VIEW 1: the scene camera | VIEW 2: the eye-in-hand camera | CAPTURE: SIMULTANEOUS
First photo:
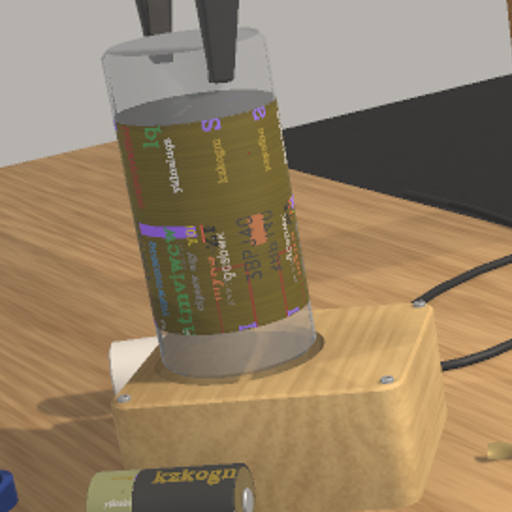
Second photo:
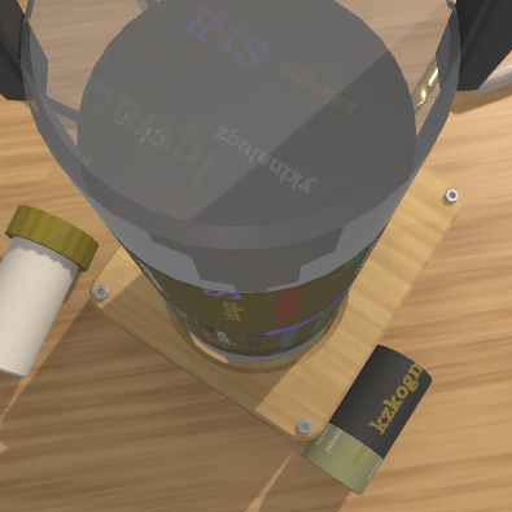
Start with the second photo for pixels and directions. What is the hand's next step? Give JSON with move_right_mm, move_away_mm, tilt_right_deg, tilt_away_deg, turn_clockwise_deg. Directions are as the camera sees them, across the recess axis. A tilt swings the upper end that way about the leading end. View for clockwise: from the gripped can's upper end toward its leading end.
{"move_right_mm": -0.1, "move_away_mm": -0.2, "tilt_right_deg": 0, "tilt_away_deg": 0, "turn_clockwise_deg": 0}
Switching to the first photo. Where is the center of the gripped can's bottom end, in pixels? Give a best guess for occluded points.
[240, 352]
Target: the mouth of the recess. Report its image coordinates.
[240, 353]
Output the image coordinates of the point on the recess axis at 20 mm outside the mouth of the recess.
[230, 301]
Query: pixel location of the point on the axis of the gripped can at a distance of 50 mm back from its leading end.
[216, 219]
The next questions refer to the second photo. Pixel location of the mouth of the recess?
[256, 280]
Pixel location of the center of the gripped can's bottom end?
[256, 279]
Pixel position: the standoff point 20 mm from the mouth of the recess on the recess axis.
[255, 262]
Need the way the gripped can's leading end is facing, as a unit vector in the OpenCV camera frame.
[0.00, 0.15, 0.99]
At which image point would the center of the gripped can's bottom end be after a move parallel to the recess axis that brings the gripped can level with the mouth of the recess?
[256, 280]
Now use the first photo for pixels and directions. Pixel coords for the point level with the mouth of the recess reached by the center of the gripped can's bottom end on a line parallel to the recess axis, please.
[240, 353]
